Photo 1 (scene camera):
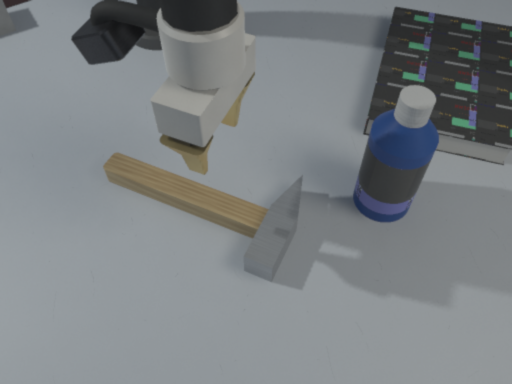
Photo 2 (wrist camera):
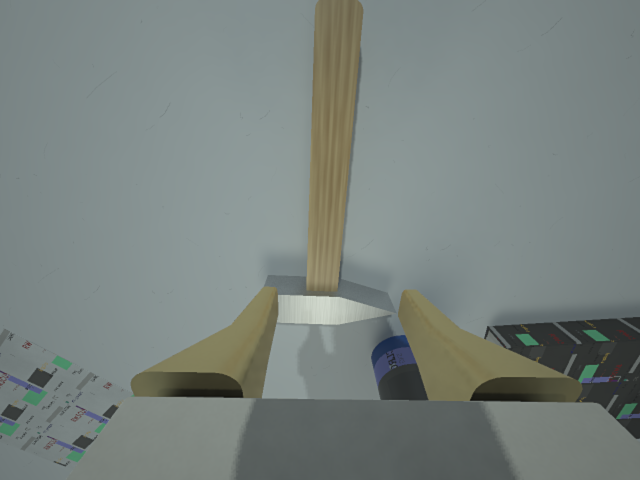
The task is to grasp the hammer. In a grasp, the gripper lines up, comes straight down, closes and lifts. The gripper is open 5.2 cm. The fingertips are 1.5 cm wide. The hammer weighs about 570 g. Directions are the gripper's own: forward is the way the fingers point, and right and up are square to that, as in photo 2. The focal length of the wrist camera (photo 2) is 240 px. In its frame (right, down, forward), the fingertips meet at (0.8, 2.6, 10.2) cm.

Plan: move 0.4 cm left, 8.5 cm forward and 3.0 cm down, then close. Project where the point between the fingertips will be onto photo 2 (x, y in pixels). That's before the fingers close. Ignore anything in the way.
(323, 264)

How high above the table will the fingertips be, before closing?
1.4 cm

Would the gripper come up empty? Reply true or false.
false

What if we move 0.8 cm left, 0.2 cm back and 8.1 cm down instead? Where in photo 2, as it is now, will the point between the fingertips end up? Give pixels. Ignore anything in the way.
(317, 422)

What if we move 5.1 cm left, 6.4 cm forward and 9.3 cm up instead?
(240, 73)
